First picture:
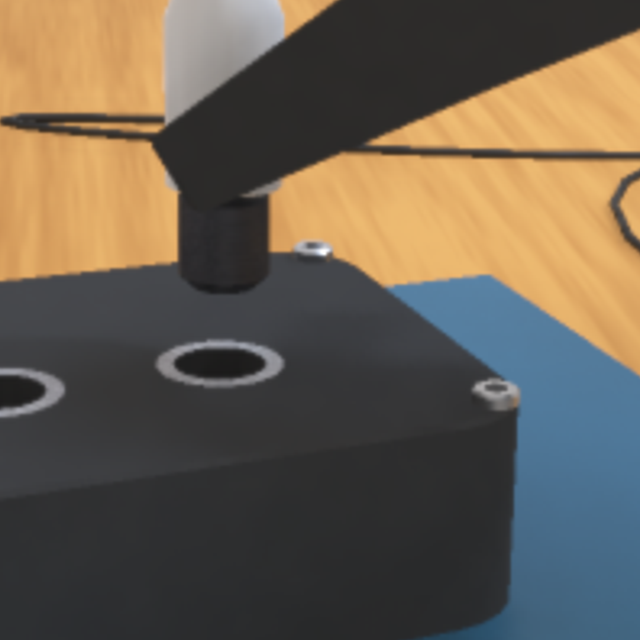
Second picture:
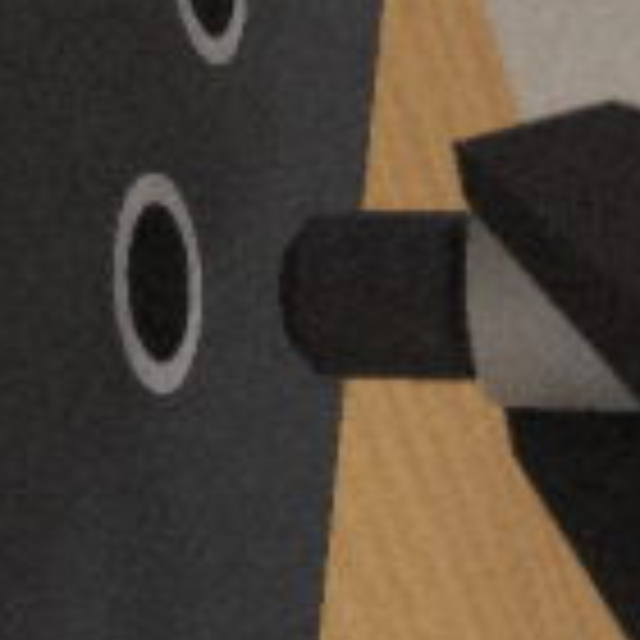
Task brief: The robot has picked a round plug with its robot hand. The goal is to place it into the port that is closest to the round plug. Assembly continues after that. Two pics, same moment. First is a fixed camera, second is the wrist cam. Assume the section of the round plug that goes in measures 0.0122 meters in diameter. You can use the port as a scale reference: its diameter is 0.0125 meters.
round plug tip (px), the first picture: (223, 284)
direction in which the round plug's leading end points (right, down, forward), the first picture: [-0.04, 0.94, 0.34]
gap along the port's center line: 1.1 cm
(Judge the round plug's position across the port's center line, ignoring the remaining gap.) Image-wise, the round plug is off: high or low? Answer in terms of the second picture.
Low
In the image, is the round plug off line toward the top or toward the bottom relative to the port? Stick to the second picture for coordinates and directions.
Toward the bottom
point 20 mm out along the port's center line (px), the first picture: (219, 221)
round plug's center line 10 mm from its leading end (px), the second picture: (435, 295)
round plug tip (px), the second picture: (298, 294)
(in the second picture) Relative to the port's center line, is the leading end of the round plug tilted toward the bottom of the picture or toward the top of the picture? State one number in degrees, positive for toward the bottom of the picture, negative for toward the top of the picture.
-1
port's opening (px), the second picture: (159, 282)
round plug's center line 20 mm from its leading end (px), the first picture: (224, 138)
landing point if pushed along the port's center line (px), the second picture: (161, 296)
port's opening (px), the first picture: (220, 363)
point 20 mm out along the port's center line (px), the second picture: (421, 276)
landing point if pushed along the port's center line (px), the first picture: (224, 360)
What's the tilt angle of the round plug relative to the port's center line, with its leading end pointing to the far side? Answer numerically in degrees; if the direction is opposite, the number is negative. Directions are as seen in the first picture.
-1
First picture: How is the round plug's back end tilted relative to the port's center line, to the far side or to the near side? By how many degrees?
1 degree to the far side
